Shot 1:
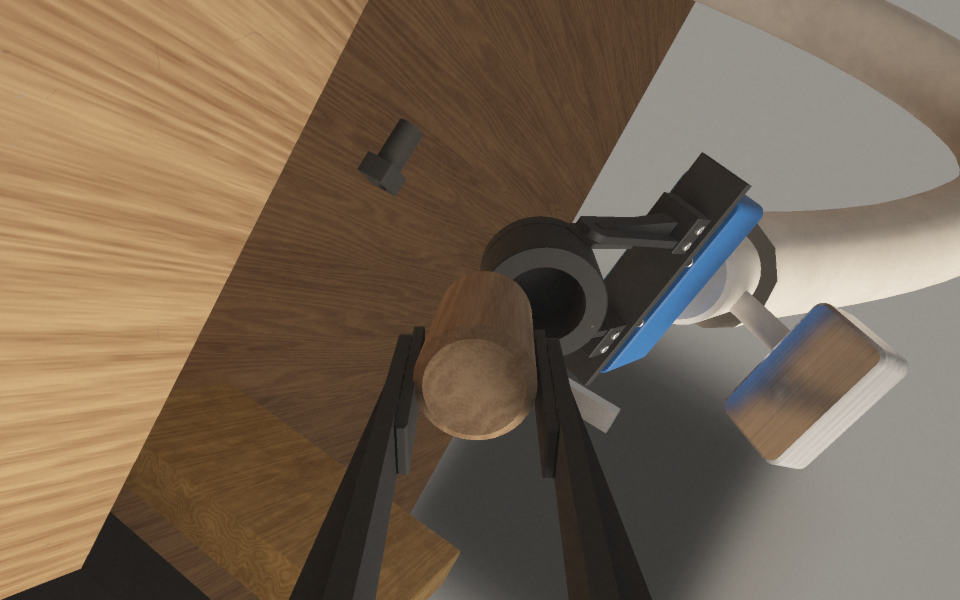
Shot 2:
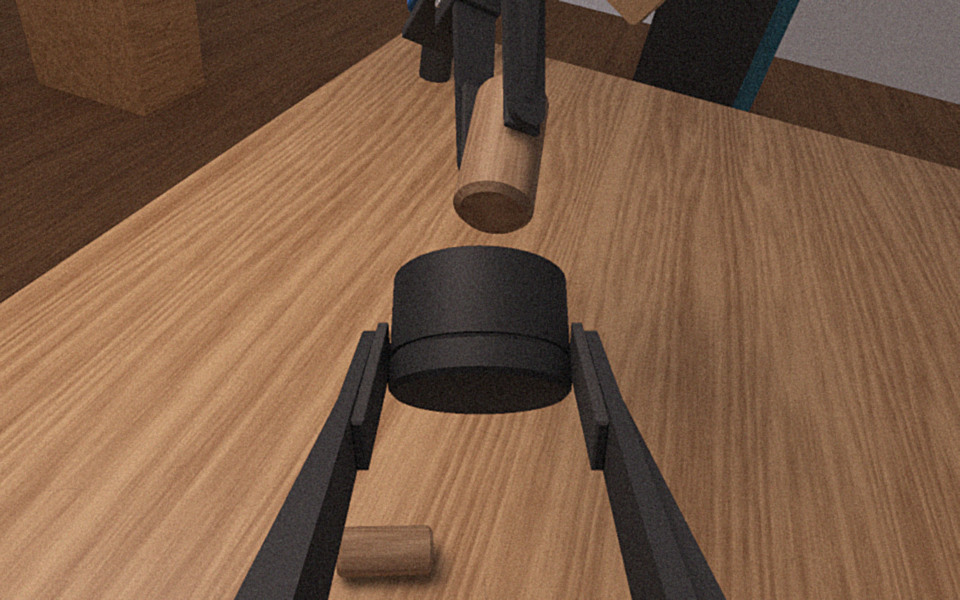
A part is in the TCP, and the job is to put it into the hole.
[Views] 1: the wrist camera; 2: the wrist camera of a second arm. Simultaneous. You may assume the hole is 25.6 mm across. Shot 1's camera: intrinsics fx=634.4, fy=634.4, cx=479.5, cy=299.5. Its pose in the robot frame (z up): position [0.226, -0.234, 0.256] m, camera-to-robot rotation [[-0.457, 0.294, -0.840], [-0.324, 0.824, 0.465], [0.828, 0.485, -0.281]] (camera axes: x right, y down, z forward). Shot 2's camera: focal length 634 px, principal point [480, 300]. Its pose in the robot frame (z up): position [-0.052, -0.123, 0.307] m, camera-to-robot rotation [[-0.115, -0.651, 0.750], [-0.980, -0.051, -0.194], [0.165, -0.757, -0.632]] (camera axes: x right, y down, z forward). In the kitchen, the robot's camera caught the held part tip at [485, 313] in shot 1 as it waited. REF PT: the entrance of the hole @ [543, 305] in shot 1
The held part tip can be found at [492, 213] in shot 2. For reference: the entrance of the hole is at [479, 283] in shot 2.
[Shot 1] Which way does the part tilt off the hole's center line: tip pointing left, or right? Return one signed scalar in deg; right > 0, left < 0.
1

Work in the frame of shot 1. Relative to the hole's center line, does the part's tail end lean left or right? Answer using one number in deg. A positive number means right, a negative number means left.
-1

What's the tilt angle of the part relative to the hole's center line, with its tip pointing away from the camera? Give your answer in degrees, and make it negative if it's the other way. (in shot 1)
12

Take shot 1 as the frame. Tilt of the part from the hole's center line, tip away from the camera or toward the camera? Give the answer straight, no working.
Away

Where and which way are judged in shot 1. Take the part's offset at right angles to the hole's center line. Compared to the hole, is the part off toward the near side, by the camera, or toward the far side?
Toward the near side, 15.7 mm.

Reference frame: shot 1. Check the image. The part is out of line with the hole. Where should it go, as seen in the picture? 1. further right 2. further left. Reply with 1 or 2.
1

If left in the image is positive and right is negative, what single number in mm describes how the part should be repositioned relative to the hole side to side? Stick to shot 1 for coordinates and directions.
-15.8 mm
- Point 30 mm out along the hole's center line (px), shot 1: [552, 360]
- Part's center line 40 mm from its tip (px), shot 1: [475, 376]
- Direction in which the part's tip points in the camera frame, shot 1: [0.05, -0.27, 0.96]
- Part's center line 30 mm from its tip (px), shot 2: [506, 135]
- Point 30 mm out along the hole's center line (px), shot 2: [479, 170]
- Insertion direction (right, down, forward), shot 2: [0.00, 0.93, -0.38]
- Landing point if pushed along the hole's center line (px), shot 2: [492, 317]
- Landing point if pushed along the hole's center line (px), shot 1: [486, 263]
